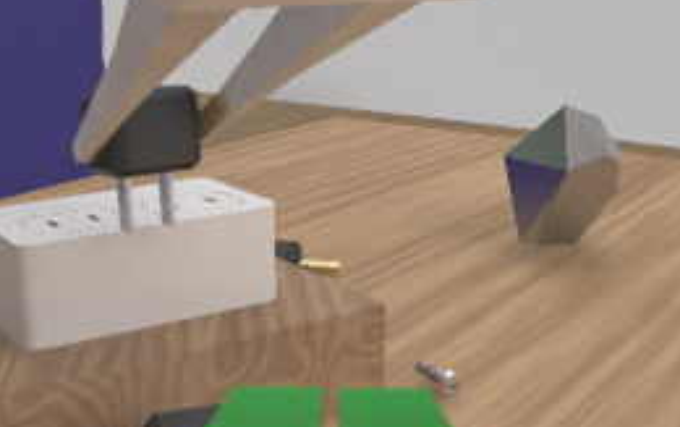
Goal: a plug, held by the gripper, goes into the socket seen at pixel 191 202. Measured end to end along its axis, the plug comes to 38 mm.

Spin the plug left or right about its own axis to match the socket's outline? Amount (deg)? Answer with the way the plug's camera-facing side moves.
Right, 1°

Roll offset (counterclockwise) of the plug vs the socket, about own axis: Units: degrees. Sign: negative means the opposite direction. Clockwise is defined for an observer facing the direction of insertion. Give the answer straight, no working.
-1

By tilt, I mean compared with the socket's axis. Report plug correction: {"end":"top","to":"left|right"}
{"end":"top","to":"right"}

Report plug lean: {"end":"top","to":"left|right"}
{"end":"top","to":"left"}

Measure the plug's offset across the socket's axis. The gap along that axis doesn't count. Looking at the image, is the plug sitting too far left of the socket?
Yes

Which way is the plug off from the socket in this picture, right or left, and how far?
Left, 12.5 mm

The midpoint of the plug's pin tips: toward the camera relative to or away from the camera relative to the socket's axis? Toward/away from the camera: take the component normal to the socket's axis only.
Toward

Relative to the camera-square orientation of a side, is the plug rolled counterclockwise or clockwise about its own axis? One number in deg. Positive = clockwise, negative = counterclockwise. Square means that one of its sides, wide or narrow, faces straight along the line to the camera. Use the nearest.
-25

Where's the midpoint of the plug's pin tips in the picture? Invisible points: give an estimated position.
(148, 228)

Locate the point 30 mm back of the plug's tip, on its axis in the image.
(140, 119)

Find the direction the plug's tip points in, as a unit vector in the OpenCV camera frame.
[0.05, 0.99, 0.16]

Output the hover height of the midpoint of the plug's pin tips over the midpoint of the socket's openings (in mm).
1.7 mm

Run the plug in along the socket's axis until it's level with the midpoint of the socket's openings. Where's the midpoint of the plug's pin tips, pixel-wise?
(148, 234)

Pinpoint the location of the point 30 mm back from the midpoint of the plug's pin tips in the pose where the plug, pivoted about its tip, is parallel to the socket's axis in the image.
(145, 120)
